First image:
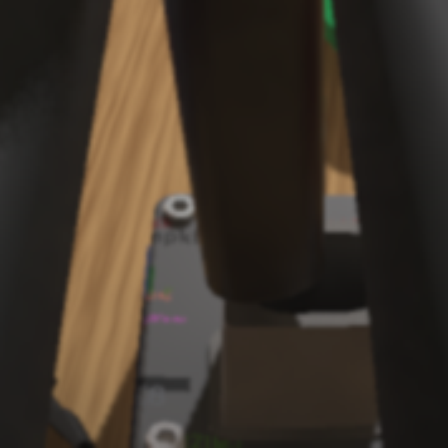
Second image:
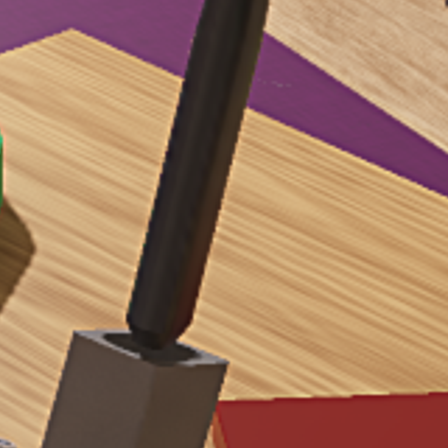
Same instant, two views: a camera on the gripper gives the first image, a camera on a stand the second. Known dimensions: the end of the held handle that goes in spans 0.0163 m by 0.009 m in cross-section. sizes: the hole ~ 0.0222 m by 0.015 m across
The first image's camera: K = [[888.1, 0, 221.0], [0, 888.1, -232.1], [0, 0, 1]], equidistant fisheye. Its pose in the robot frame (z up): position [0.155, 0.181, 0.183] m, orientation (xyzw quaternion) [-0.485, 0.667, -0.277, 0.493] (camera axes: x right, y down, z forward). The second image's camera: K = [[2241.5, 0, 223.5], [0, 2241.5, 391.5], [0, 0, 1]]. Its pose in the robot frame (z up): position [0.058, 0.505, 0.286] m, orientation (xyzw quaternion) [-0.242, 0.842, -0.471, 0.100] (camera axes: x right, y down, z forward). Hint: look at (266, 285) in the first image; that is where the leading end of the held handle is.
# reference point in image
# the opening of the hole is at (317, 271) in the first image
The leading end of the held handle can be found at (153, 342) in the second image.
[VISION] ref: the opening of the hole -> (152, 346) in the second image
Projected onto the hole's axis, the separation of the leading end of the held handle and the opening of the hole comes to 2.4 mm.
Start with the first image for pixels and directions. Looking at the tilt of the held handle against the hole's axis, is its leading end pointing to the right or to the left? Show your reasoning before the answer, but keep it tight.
Leading end at (266, 285)
50 mm back along its center line: (245, 19)
If it were straight, that would be at (288, 16)
The difference has a component of 42.0 px to the left
At about 9.79 px/mm, that's 42.0 / 9.79 = 4.3 mm
Its tail end leans asin(4.3 / 50) = 5° that way, so its leading end points to the right
Final answer: right
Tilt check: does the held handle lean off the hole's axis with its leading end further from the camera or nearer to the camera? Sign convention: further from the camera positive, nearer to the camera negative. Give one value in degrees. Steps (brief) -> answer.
If it were straight, the held handle would be seen about 33° from end-on
It's seen about 33° from end-on
Its tail end leans 33 - 33 = 0°
Final answer: 0
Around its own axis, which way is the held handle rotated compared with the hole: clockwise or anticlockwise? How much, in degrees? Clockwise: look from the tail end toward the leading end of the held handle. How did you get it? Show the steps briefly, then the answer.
Across its leading end, its midline runs from (231, 291) to (300, 279)
Matched to the hole, that would run from (231, 287) to (301, 283)
So it's rolled about 9° anticlockwise
Final answer: 9 deg anticlockwise
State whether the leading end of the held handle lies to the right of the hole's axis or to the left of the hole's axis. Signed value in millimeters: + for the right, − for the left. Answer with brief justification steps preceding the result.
Leading end at (266, 285), hole at (317, 271)
Gap along the axis ≈ 2.4 mm
Pushed straight in, it lands at (265, 294)
Its miss has a component of 48.4 px to the left
Scale that way ≈ 7.06 px/mm
Offset = 48.4 / 7.06 = 6.9 mm
Final answer: -6.9
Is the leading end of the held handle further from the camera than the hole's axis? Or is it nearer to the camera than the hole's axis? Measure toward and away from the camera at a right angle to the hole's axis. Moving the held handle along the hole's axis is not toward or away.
nearer
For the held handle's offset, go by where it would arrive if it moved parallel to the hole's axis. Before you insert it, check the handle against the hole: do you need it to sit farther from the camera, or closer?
Farther
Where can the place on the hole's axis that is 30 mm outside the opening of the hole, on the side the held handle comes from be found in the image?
(337, 135)
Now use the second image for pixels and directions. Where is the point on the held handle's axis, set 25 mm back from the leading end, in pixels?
(186, 207)
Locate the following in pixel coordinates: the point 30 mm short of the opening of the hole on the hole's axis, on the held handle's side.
(198, 187)
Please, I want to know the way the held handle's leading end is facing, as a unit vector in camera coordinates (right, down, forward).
[-0.24, 0.93, 0.28]
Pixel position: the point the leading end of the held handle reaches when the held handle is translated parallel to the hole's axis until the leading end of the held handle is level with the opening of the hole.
(149, 355)
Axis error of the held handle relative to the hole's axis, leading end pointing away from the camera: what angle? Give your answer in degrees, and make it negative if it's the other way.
5
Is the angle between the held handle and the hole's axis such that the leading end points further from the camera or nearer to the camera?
further
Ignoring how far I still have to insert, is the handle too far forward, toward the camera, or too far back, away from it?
It's too far forward.
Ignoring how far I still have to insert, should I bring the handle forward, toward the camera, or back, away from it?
I should bring it back.
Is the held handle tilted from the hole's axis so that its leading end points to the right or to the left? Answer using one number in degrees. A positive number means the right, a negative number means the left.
2
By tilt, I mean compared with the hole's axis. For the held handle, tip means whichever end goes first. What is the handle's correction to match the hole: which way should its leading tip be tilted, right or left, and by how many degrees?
Left, 2 degrees
